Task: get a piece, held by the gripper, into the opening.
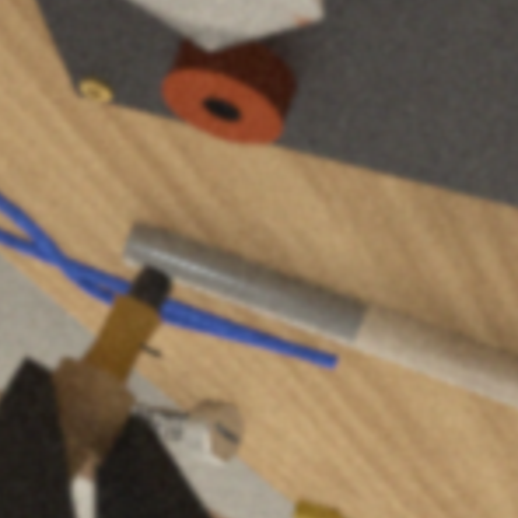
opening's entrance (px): [221, 109]
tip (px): [159, 274]
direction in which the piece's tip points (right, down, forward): [0.46, -0.85, 0.25]
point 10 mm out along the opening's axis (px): [197, 169]
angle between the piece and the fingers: 60.7 degrees
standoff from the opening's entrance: 25.8 mm
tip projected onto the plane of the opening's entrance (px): [223, 118]
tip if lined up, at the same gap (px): [156, 267]
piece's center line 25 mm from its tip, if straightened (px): [91, 438]
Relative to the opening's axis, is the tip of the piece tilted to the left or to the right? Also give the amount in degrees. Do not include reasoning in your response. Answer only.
right, 7.1 degrees
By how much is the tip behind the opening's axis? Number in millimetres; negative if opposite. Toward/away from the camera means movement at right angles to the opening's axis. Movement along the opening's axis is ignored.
+2.3
